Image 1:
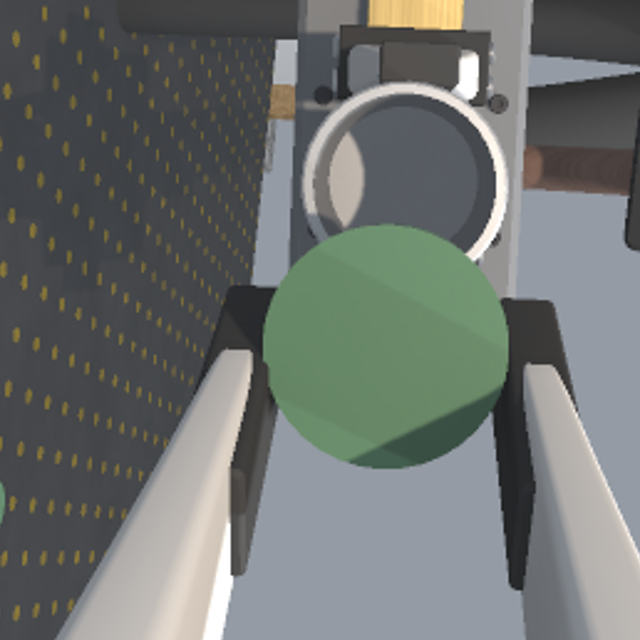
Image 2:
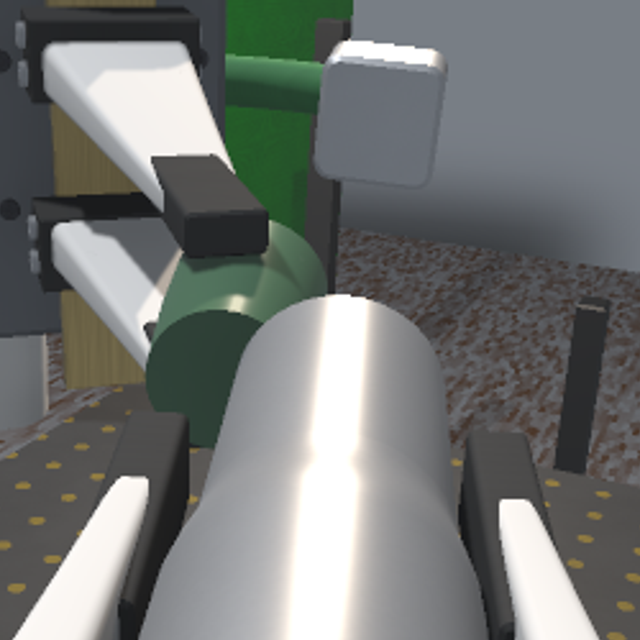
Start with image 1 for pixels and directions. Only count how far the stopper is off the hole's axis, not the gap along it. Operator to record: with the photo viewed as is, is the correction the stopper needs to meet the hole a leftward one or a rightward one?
Rightward

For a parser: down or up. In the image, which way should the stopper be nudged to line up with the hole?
up

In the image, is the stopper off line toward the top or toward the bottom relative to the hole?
Toward the bottom

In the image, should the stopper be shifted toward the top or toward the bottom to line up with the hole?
Toward the top

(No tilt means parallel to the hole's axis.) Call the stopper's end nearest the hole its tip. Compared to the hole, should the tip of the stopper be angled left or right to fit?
Left.

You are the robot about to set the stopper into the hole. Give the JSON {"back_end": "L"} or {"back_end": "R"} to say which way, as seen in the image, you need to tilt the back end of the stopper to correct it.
{"back_end": "R"}
